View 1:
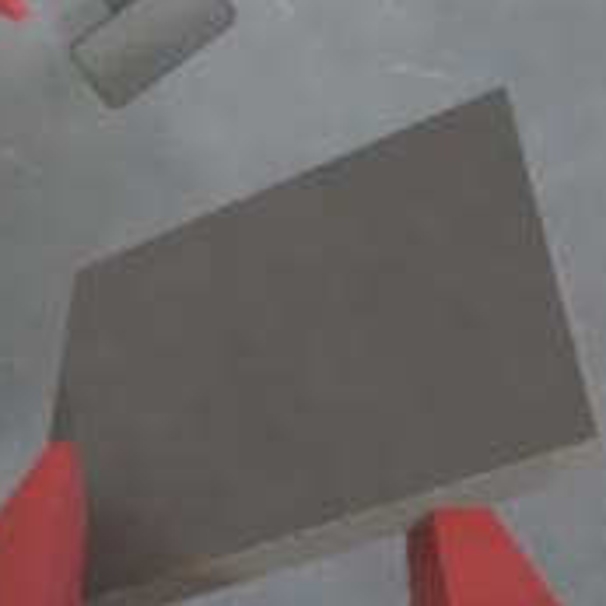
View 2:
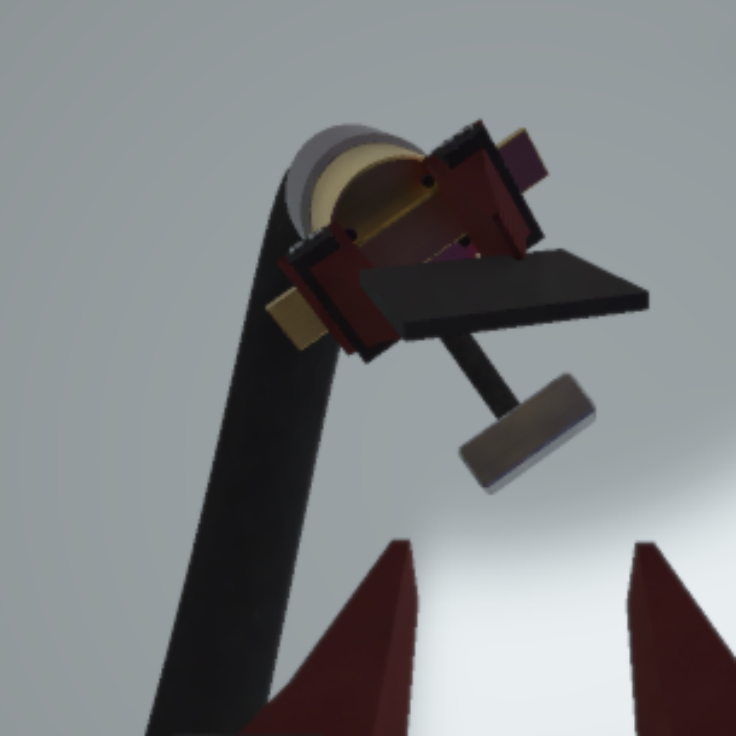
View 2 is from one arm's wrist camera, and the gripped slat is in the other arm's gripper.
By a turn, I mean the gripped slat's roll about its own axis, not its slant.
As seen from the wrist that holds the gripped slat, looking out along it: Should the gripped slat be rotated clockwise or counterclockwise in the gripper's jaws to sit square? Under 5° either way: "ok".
clockwise
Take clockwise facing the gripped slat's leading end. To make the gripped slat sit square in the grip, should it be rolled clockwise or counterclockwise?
counterclockwise
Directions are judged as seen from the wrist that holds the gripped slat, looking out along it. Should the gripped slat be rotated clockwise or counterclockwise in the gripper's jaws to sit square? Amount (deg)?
clockwise, 29°
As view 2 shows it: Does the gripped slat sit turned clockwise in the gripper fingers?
yes
